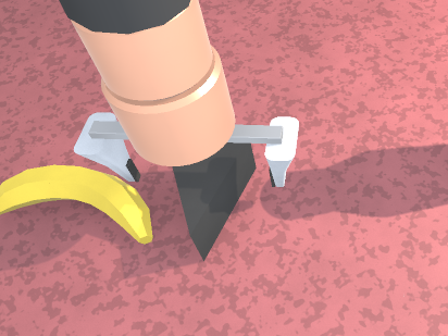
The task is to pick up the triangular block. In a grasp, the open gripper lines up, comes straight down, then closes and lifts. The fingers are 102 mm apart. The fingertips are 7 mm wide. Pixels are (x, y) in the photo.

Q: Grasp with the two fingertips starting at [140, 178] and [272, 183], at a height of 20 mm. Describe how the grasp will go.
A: It's held firmly, and lifts cleanly.
